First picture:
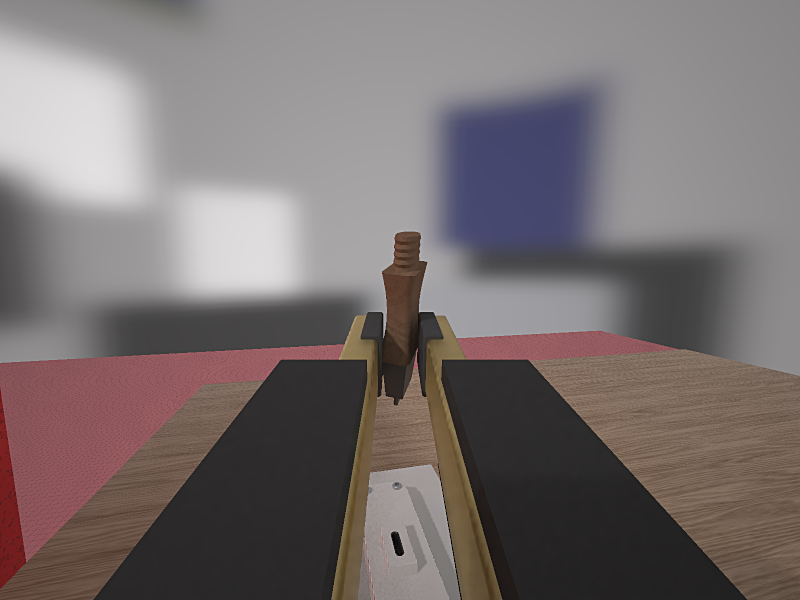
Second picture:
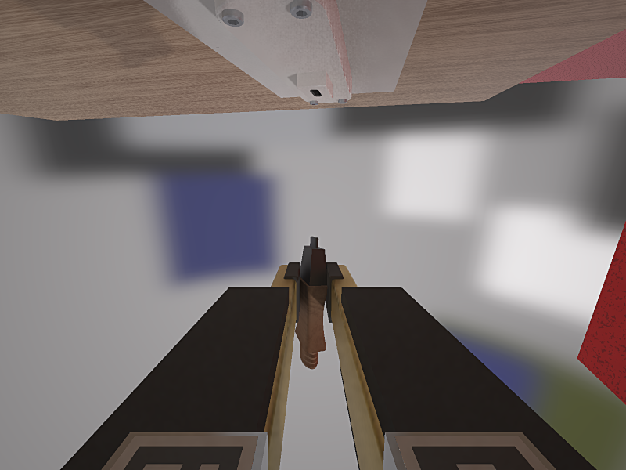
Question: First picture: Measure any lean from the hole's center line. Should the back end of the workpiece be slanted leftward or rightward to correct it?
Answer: It should be slanted leftward.
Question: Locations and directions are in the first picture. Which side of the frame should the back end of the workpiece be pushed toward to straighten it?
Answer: Left
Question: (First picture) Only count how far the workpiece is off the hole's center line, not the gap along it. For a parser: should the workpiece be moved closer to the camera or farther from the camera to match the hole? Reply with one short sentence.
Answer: It should be moved farther from the camera.
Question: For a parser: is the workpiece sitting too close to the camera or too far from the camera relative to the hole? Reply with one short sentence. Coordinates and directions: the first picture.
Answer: It is too close to the camera.
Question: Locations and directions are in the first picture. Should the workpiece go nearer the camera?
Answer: No
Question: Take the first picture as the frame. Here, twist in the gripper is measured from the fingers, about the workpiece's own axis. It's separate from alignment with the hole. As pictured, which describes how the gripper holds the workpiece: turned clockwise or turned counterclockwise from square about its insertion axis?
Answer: It's held turned clockwise from square.
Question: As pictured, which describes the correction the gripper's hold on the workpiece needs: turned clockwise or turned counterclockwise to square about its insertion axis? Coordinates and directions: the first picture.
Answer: It needs to be turned counterclockwise.
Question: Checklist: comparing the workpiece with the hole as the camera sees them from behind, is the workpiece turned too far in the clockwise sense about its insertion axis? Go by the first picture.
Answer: Yes
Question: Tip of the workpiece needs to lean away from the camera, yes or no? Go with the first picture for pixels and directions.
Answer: No
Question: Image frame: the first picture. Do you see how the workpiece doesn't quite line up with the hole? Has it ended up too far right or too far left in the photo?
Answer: It's ended up too far right.
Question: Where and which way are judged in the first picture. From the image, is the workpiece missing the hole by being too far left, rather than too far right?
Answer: No
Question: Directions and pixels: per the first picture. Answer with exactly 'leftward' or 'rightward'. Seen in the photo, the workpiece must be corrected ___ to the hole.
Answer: leftward
